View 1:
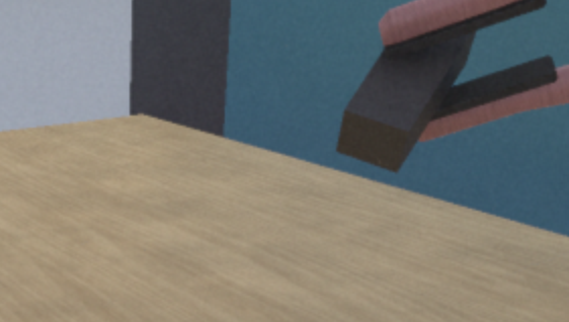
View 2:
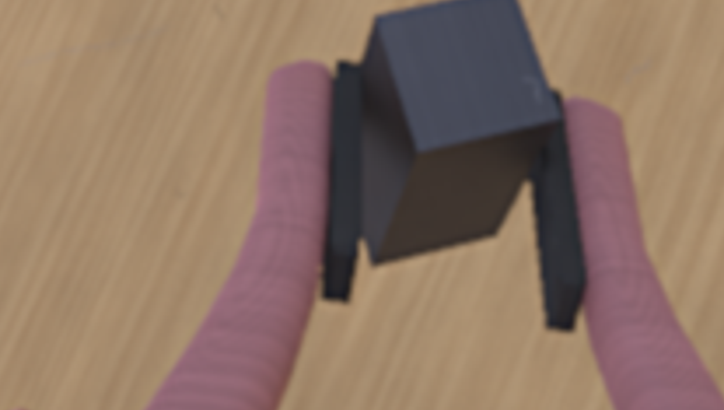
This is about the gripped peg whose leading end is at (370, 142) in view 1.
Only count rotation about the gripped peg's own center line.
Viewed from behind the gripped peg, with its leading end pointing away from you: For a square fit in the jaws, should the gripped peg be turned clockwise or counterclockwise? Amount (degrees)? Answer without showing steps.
22 degrees clockwise
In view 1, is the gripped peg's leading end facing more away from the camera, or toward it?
Toward
